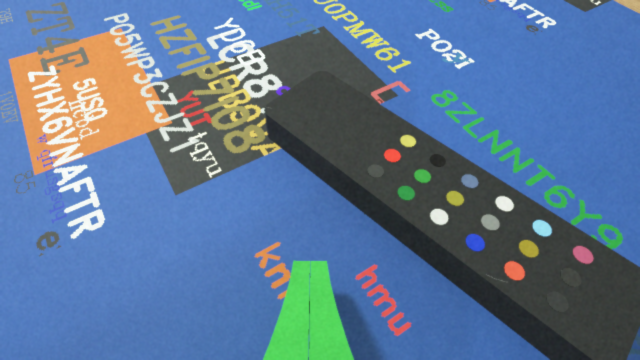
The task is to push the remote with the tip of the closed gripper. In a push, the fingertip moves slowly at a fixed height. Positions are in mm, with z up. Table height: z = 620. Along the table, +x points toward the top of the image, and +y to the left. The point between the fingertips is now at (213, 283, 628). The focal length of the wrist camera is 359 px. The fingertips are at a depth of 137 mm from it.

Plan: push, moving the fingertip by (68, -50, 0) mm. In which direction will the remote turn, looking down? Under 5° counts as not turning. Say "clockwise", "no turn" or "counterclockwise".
clockwise

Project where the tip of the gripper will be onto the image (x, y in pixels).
(412, 144)

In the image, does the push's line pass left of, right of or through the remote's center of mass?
Left of it

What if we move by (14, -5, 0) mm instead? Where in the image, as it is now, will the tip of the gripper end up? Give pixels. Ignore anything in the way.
(322, 242)

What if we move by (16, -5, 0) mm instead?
(323, 238)
